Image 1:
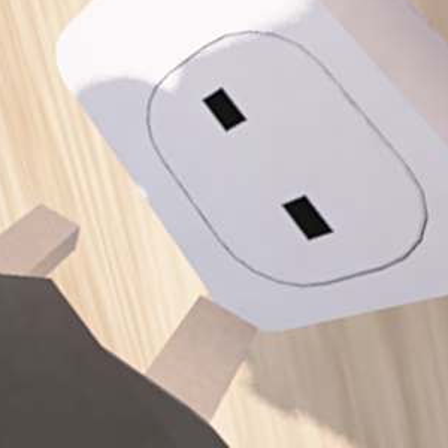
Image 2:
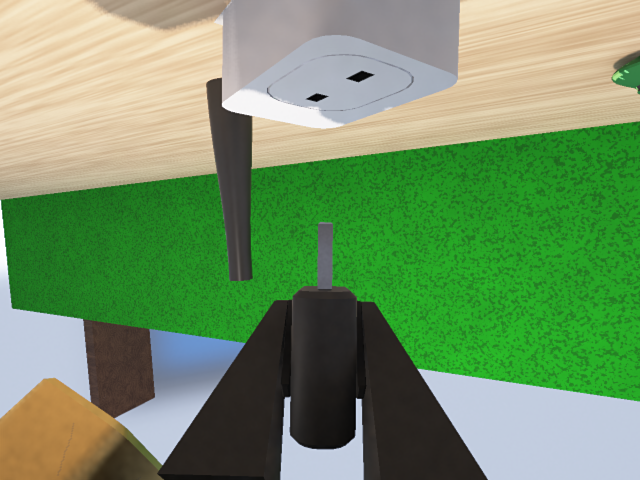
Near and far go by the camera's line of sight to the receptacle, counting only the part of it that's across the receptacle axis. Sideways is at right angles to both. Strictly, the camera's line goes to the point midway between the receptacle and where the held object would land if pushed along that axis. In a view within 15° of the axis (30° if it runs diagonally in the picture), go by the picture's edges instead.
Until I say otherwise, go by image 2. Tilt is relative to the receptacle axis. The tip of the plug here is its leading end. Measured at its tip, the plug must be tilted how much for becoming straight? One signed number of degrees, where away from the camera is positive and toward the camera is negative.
-6°
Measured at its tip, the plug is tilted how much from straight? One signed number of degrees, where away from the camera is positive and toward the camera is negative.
+6°
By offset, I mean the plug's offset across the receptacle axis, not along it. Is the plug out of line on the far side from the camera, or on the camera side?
On the camera side, 1 mm.
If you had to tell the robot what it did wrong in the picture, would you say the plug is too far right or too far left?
I'd say it's too far left.
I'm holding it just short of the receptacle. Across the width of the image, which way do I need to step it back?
To the right.
